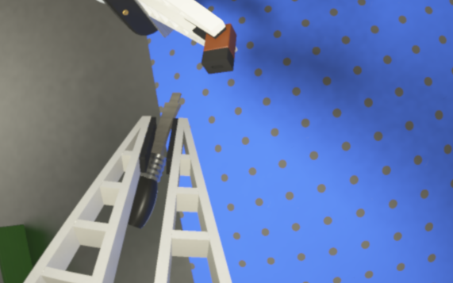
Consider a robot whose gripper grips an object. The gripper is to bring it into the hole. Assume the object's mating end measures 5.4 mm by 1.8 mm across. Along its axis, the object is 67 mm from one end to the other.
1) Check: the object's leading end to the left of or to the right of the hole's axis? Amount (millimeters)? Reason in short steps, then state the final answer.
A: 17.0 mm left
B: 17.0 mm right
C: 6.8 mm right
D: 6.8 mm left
Tip at (177, 93), hole at (217, 66)
Gap along the axis ≈ 12.1 mm
Pushed straight in, it lands at (181, 73)
Its miss has a component of 34.2 px left
Scale that way ≈ 2.01 px/mm
Offset = 34.2 / 2.01 = 17.0 mm
=> A

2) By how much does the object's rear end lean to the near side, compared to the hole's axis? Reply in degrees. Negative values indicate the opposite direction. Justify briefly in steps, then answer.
If it were straight, the object would be seen about 61° from end-on
It's seen about 63° from end-on
Its rear end leans 63 - 61 = 2° to the far side, so its tip points to the near side
=> -2

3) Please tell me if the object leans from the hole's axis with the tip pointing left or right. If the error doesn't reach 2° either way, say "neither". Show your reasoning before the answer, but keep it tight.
Tip at (177, 93)
50 mm back along its center line: (141, 189)
If it were straight, that would be at (156, 192)
The difference has a component of 15.0 px left
At about 2.3 px/mm, that's 15.0 / 2.3 = 6.5 mm
Its rear end leans asin(6.5 / 50) = 7° that way, so its tip points right
=> Right

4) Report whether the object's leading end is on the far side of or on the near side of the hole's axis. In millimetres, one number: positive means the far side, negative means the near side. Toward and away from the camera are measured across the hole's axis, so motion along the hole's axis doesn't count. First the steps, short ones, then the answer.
Tip at (177, 93), hole at (217, 66)
Gap along the axis ≈ 12.1 mm
Pushed straight in, it lands at (181, 73)
Its miss has a component of 12.8 px to the far side
Scale that way ≈ 1.14 px/mm
Offset = 12.8 / 1.14 = 11.2 mm
=> 11.2

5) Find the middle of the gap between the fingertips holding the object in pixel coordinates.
(164, 124)

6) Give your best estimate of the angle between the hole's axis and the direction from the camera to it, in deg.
54°

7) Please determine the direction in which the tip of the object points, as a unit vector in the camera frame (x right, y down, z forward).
[0.29, -0.86, 0.41]

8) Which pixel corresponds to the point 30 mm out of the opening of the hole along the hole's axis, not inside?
(209, 122)
